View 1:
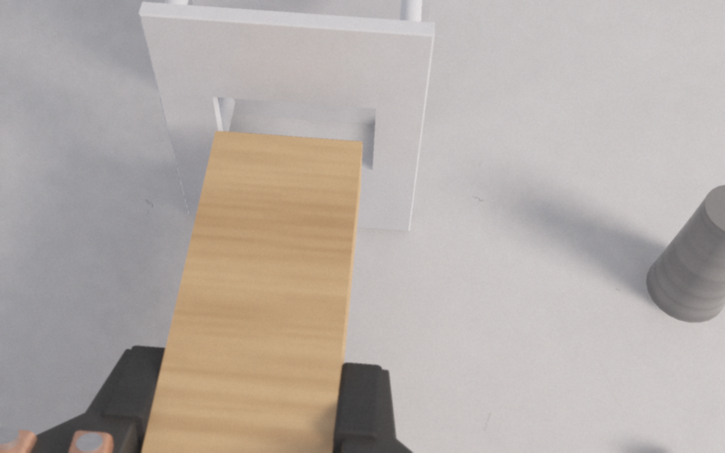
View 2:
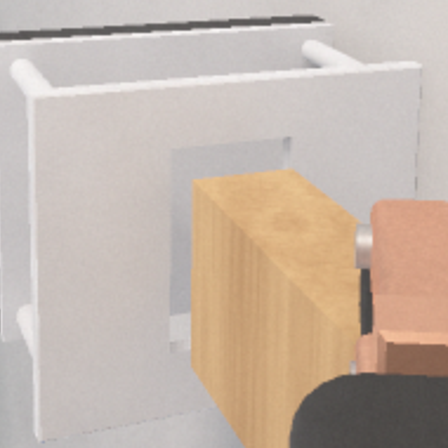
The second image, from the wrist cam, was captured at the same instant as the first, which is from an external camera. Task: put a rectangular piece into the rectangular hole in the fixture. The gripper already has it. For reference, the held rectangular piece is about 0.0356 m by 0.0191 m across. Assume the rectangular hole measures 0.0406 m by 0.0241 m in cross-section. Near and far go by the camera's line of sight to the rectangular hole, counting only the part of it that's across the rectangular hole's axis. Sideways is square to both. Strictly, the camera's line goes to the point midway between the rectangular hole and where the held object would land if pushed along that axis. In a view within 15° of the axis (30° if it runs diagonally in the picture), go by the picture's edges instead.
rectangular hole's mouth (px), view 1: (296, 134)
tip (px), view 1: (291, 157)
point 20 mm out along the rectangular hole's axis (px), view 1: (286, 196)
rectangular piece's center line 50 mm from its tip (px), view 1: (262, 335)
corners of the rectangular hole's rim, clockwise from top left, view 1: (212, 96), (376, 108), (372, 169), (223, 158)
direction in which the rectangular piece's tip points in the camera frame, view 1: [0.07, -0.82, 0.57]
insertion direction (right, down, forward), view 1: [0.07, -0.82, 0.57]
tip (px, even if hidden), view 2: (239, 264)
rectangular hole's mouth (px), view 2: (230, 244)
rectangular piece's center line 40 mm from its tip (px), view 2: (333, 368)
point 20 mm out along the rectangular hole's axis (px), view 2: (270, 287)
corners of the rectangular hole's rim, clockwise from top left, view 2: (170, 148), (291, 136), (286, 332), (169, 352)
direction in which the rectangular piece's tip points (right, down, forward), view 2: [-0.38, -0.19, 0.91]
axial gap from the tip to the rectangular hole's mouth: 9.2 mm
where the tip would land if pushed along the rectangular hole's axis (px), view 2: (222, 246)
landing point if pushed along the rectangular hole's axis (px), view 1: (295, 130)

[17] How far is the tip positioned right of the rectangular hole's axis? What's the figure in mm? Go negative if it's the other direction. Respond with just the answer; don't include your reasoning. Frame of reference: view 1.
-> -0.3

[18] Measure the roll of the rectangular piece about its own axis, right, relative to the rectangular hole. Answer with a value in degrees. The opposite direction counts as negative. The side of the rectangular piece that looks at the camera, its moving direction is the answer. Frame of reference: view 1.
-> 0.0

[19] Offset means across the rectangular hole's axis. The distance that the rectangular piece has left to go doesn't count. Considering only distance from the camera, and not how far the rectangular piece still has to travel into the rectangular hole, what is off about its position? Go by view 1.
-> It is too close to the camera

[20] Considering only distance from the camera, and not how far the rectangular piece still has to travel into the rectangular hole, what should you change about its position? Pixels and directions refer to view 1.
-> Move it farther from the camera
